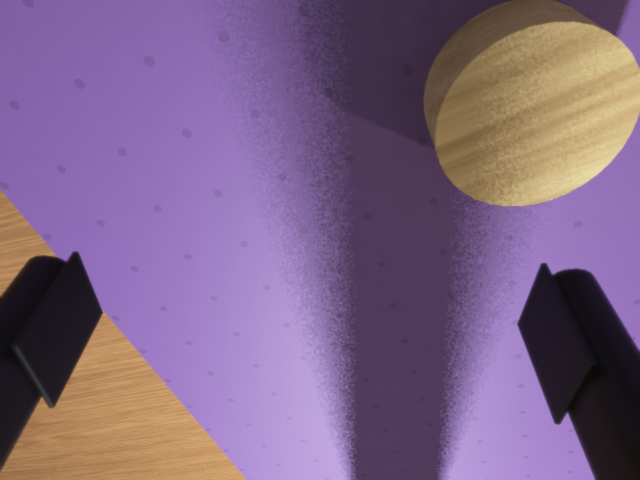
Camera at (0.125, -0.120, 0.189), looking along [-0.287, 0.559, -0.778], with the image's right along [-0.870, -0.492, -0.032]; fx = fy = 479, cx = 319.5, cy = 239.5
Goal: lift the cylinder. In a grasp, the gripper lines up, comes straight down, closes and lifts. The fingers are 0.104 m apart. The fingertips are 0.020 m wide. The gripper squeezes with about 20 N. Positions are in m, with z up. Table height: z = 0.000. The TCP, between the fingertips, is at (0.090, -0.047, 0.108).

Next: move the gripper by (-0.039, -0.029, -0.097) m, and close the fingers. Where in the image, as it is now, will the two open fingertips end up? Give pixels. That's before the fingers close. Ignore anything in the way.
(309, 99) and (580, 103)

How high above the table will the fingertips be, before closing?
0.010 m

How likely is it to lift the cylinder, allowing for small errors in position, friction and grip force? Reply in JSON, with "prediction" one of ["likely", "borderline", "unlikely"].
{"prediction": "unlikely"}

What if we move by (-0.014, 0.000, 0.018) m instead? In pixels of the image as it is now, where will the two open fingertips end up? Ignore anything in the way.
(120, 363) and (600, 377)

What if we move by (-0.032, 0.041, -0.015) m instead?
(179, 362) and (494, 372)

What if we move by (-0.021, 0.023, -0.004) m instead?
(152, 349) and (518, 360)
